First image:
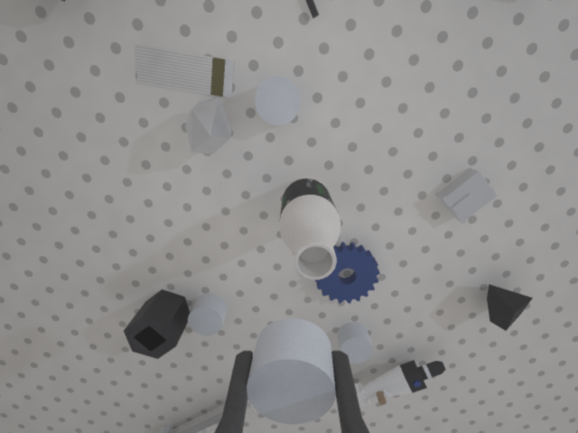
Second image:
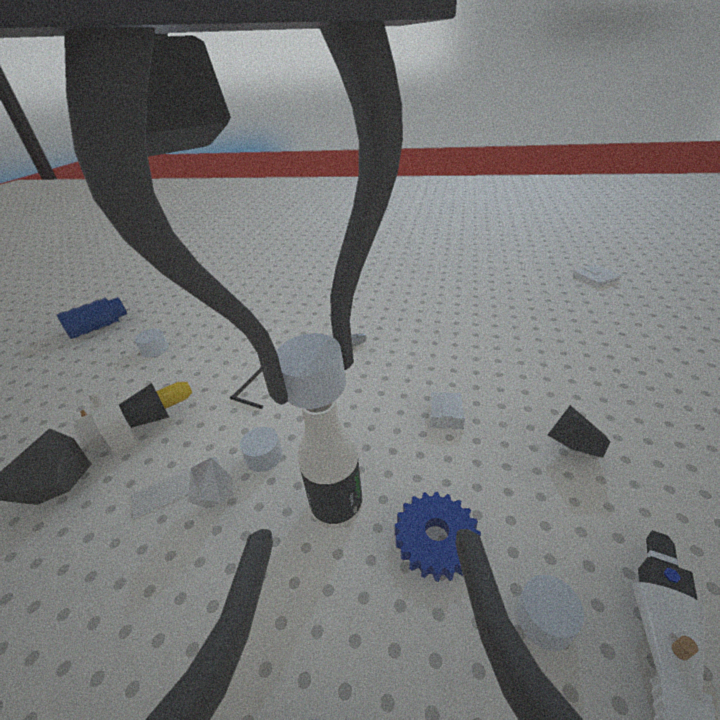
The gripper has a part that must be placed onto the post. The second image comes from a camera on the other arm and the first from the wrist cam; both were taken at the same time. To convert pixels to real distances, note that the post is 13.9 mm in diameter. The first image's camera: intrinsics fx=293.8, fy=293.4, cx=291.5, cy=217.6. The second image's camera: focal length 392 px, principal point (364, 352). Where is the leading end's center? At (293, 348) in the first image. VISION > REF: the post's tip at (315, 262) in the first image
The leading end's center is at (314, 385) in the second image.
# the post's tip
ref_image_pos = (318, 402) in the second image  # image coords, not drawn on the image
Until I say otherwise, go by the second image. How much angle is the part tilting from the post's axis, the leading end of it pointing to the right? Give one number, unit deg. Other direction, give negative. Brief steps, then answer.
Leading end at (314, 385)
10 mm back along its center line: (309, 362)
If it were straight, that would be at (310, 361)
The difference has a component of 1.4 px to the left
At about 3.28 px/mm, that's 1.4 / 3.28 = 0.4 mm
Its back end leans asin(0.4 / 10) = 2° that way, so its leading end points to the right
Final answer: +2
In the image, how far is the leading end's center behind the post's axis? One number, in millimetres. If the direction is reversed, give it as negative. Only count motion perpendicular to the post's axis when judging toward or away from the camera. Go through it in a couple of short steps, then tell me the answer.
The second image: leading end at (314, 385), post at (318, 402)
The first image: leading end at (293, 348), post at (315, 262)
Let g be the gap along the axis, d the offset away from the second image's camera, and s the offset to the right in the second image
s ≈ -0.2 mm
In the second image it looks 5.4 mm out along the axis: 0.73 g + 0.69 d = 5.4
In the first image it looks 22.2 mm out along the axis: 0.49 g - 0.71 d + 0.51 s = 22.2
Solving: g = 22.4 mm, d = -15.9 mm
Final answer: -15.9
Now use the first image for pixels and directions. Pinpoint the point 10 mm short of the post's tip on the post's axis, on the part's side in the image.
(317, 278)
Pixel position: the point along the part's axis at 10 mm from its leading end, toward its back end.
(291, 379)
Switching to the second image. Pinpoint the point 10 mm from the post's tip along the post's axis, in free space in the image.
(314, 383)
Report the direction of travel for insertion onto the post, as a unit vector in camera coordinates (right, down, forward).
[0.06, 0.80, 0.60]
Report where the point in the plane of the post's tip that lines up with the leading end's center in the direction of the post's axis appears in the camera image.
(323, 432)
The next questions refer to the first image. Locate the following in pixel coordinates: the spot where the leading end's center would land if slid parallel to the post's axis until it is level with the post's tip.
(293, 298)
